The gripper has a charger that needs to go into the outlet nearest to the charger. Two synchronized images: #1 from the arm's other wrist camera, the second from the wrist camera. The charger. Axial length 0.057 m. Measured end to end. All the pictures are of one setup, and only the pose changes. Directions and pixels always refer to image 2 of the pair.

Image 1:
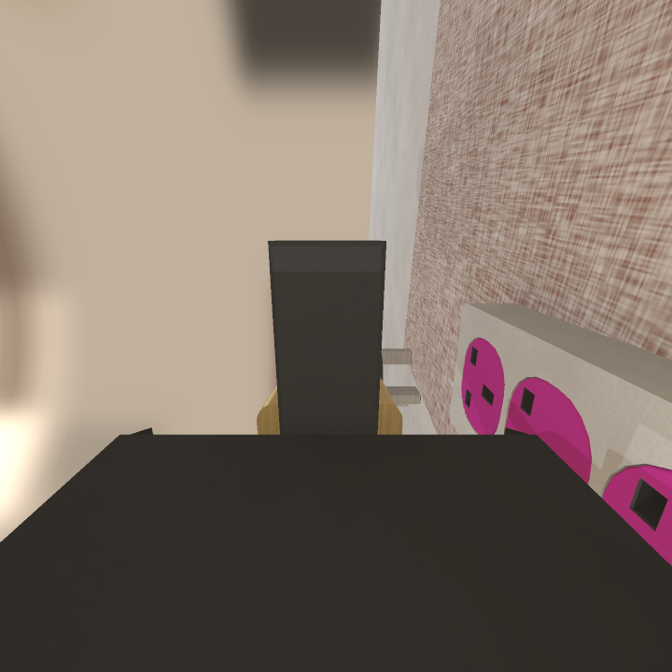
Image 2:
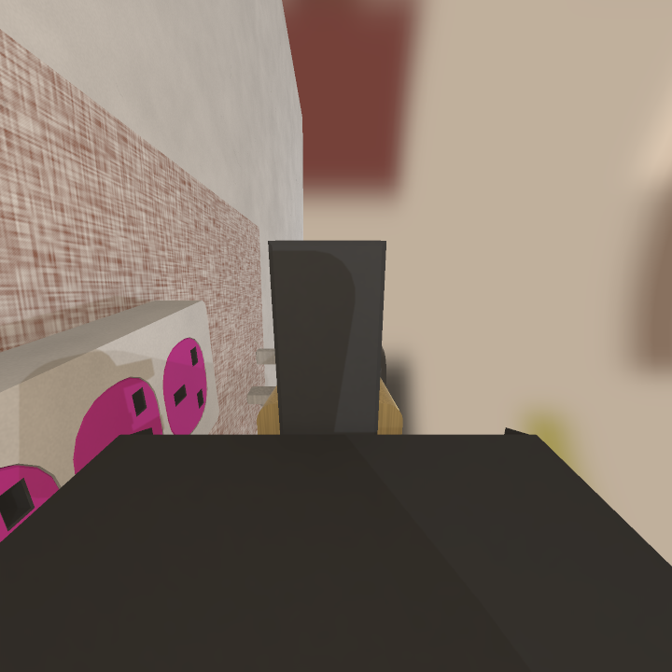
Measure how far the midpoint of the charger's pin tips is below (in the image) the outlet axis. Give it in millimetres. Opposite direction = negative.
0.0
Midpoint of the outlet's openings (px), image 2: [188, 386]

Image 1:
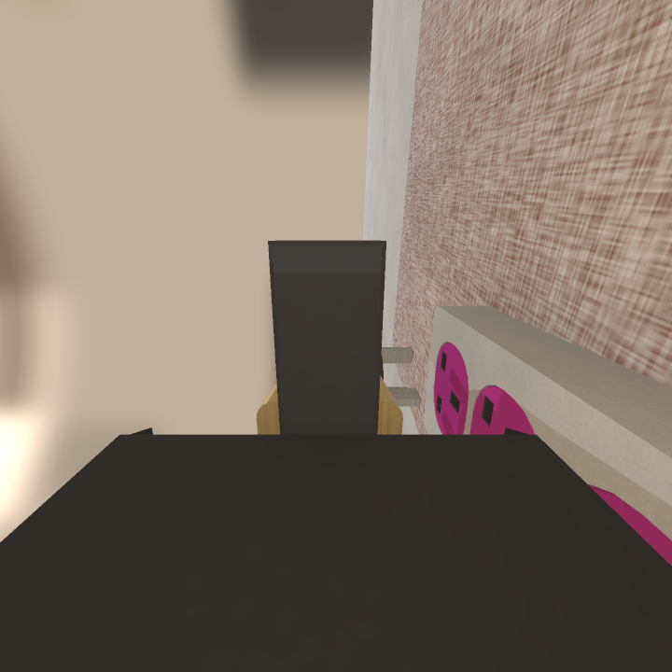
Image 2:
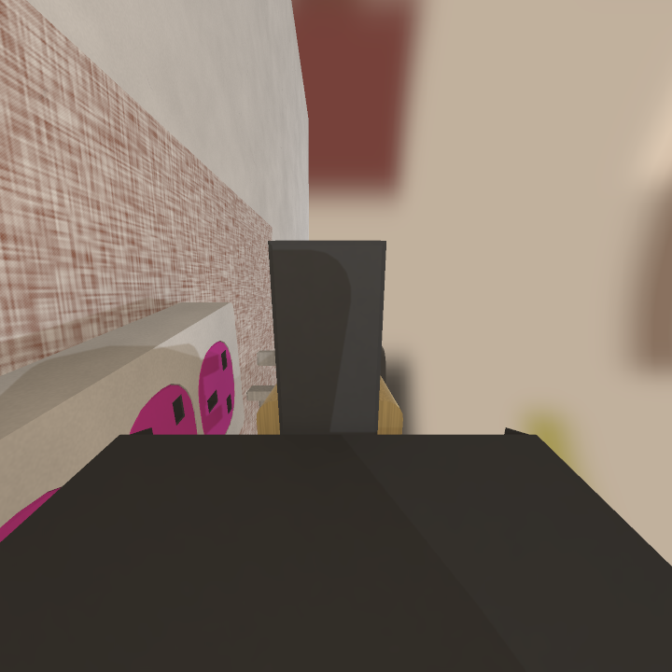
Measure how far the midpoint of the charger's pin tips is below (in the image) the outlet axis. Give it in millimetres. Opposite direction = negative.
-2.3
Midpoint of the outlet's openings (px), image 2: [219, 392]
